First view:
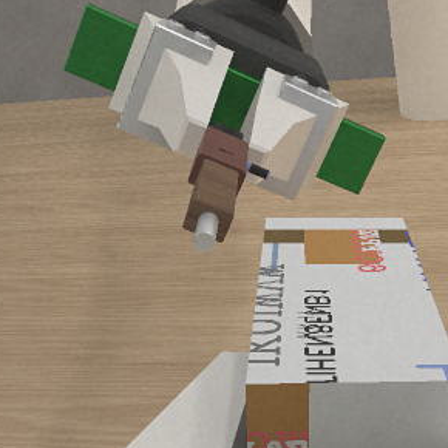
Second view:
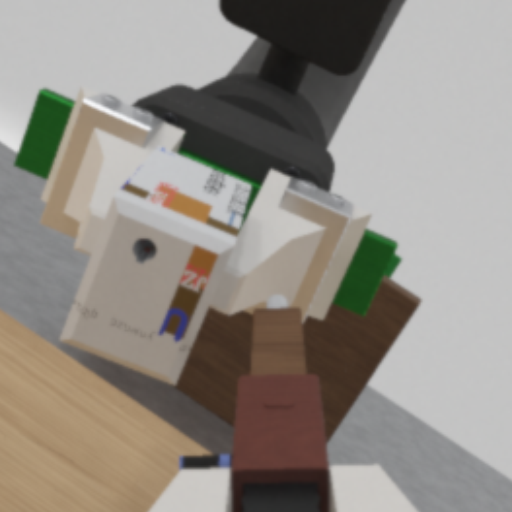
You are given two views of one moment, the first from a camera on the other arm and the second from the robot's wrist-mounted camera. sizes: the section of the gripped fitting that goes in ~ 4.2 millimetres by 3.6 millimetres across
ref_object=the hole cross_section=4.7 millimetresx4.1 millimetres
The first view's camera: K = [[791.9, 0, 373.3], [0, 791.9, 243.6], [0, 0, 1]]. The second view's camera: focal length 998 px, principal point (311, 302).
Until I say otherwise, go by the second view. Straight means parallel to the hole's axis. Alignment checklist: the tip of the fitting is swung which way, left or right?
left
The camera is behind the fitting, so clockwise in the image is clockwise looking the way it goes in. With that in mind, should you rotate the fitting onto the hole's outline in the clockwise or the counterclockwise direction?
Rotate it in the clockwise direction.
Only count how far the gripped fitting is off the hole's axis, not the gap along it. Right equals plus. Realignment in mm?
-24 mm
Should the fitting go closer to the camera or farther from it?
Closer
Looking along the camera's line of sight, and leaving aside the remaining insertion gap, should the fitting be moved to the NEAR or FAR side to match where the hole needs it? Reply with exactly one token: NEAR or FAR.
NEAR
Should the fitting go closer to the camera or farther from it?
Closer
